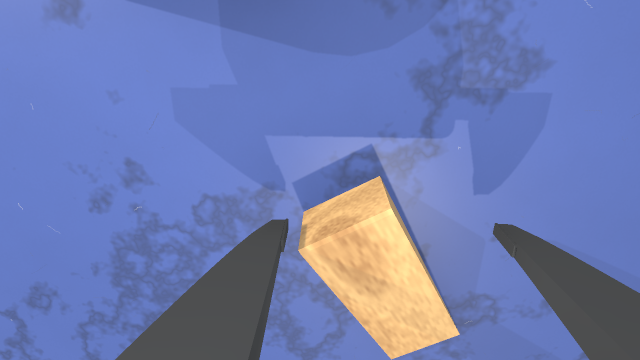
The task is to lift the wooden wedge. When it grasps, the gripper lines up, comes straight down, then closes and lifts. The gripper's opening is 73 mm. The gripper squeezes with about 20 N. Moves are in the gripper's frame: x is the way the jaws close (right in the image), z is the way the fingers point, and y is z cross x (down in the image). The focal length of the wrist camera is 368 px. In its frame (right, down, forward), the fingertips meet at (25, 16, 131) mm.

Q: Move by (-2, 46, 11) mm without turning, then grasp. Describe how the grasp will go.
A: It's held firmly, and lifts cleanly.

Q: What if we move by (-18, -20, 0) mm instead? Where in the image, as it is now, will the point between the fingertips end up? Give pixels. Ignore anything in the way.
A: (340, 171)
